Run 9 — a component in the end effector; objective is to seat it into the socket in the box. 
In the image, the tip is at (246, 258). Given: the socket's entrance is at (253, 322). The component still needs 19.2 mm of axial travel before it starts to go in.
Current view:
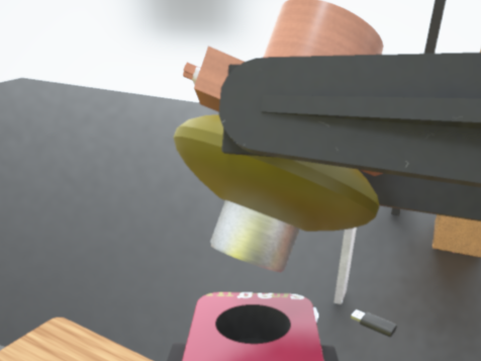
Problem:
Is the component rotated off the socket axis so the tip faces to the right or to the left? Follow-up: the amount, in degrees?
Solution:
Left, 19 deg

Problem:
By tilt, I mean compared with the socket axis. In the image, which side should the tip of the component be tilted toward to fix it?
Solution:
Right

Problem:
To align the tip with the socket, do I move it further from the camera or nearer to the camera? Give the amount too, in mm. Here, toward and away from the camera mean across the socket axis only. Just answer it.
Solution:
Nearer, 0.3 mm

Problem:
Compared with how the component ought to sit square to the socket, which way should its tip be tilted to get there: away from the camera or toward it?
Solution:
Away from the camera

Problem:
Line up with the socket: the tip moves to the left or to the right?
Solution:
Right

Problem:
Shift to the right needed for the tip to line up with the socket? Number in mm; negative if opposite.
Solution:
2.1
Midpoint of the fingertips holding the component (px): (248, 140)
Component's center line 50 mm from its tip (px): (316, 70)
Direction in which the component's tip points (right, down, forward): [-0.36, 0.93, 0.10]
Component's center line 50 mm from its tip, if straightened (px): (249, 42)
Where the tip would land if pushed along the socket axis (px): (245, 322)
